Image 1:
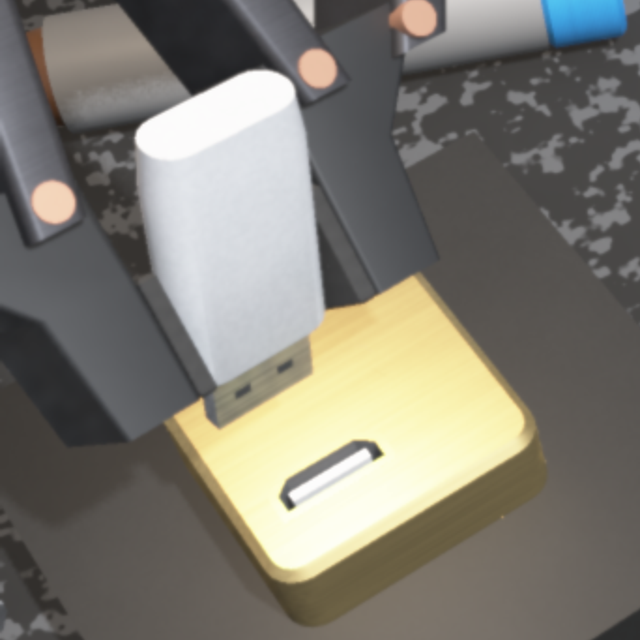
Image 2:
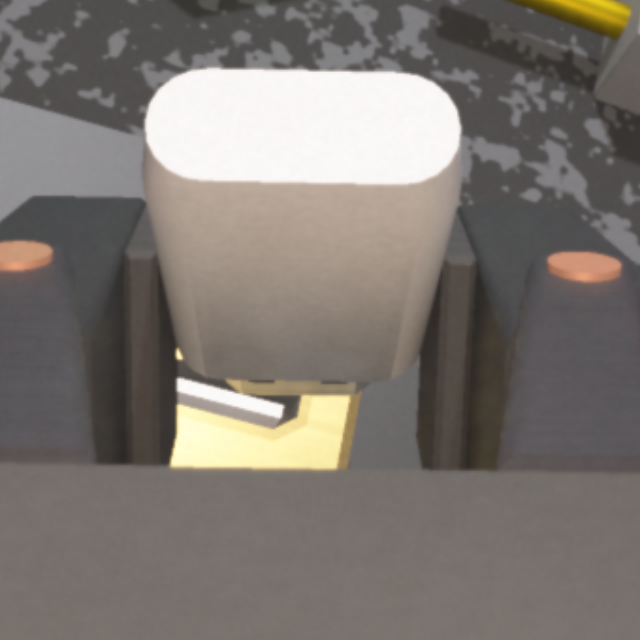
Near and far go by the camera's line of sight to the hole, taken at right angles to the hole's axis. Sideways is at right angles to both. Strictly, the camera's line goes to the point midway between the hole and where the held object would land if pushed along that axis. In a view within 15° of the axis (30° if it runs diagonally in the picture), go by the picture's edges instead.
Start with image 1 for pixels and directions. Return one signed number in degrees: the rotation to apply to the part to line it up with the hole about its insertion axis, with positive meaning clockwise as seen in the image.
10
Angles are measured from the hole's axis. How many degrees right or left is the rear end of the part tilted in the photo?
10° right.
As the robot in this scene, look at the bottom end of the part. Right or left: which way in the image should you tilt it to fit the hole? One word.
right
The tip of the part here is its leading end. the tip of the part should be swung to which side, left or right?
right
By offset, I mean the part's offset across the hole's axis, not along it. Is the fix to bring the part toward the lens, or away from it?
Toward the lens, 2.6 mm.
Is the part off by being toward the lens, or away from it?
Away from the lens, 2.6 mm.
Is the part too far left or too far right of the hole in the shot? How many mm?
Left, 4.5 mm
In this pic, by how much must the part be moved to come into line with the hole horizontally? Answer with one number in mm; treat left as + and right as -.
-4.5 mm
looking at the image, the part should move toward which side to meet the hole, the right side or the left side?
the right side
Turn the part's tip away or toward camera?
away
